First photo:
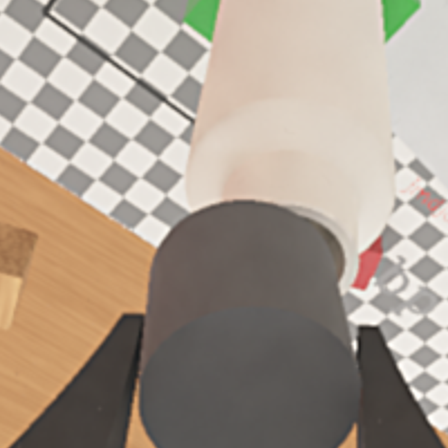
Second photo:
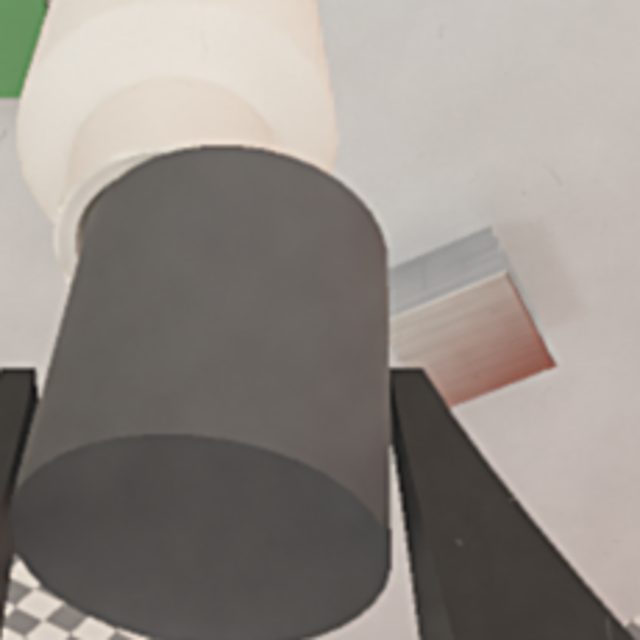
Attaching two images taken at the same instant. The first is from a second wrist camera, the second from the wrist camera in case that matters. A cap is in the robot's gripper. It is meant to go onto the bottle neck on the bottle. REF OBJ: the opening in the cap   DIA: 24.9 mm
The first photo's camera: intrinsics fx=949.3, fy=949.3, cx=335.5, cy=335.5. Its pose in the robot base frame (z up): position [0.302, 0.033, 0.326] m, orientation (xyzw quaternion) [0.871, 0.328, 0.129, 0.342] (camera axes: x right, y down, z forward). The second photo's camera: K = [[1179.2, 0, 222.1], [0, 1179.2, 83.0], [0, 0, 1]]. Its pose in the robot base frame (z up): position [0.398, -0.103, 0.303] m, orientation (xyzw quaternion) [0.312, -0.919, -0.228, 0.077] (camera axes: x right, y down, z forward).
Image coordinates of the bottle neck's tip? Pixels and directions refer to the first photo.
[286, 262]

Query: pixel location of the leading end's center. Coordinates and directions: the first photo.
[243, 283]

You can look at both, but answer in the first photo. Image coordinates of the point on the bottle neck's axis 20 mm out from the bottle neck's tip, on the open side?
[280, 347]

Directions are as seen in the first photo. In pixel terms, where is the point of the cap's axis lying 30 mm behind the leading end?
[251, 396]

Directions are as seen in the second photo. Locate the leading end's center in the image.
[235, 257]

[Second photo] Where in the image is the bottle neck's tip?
[170, 246]

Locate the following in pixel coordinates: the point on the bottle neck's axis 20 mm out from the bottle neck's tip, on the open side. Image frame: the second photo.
[161, 384]

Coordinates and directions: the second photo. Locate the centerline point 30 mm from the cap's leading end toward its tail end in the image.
[199, 538]

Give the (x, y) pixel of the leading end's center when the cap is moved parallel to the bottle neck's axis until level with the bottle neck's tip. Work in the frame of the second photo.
[235, 234]

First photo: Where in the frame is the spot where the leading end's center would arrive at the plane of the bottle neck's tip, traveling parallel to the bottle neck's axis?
[245, 267]

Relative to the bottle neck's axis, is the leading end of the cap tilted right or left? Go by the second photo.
right

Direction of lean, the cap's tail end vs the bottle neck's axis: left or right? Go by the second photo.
left

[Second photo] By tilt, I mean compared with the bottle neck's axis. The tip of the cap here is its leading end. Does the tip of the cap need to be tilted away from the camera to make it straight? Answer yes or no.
yes

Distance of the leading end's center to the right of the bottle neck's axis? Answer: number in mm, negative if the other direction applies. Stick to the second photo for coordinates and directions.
7

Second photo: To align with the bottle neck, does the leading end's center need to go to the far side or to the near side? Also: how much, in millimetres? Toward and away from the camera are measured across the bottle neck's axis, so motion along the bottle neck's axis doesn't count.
far side, 2 mm

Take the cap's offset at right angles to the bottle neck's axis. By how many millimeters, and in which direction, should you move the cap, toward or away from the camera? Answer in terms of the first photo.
2 mm toward the camera

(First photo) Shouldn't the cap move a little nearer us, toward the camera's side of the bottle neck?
Yes

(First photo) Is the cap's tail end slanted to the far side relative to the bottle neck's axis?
no

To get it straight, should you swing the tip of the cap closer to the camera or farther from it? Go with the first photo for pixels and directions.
closer
